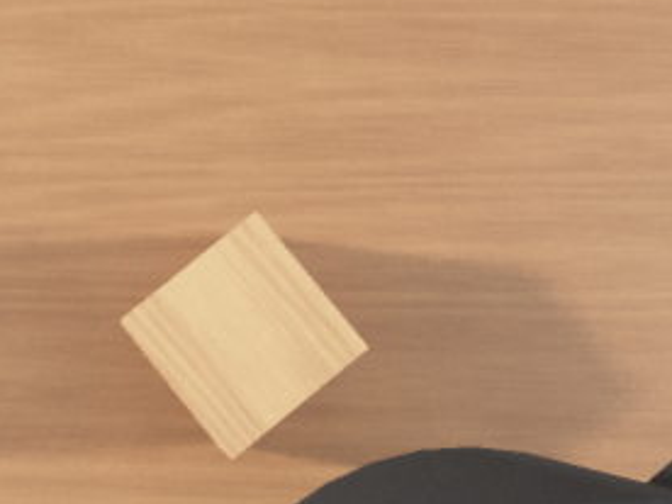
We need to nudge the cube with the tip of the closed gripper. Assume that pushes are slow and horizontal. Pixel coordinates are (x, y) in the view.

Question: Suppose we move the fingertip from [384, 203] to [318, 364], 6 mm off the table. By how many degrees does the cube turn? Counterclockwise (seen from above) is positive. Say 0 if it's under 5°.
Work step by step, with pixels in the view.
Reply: In the view, it goes mostly down.
The center of mass is at [234, 335]. Projected to the push's height, it's at [229, 336].
The push's line passes right of the center of mass.
Pushing down, right of the center of mass, turns it clockwise.
Answer: -27
